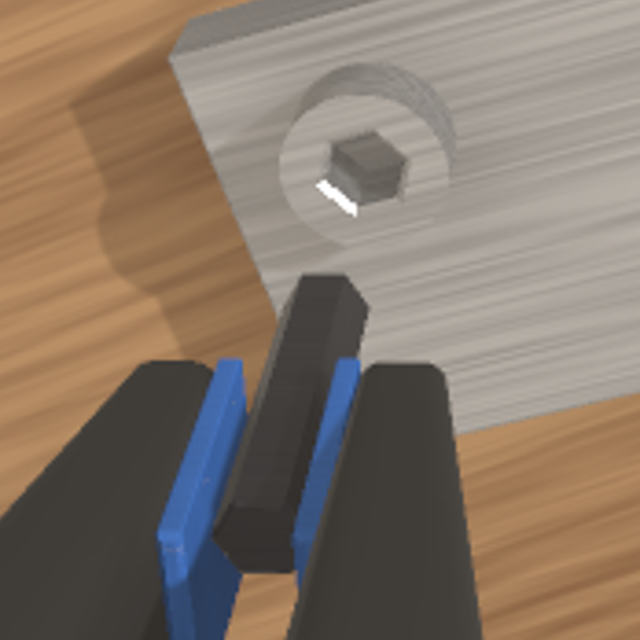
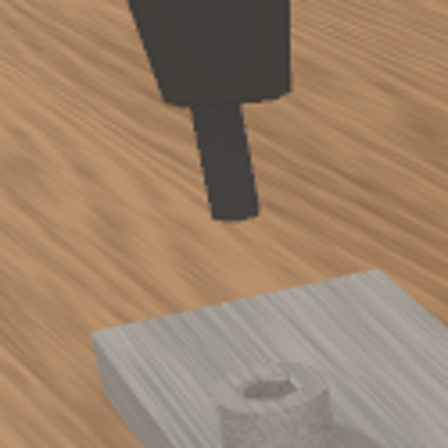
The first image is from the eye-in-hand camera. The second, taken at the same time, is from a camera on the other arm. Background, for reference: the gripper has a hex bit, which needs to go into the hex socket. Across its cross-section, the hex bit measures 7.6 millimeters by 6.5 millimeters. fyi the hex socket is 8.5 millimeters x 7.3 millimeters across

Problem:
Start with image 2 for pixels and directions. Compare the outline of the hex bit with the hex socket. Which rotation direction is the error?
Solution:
Clockwise

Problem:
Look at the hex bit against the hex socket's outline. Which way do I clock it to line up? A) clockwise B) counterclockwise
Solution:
B
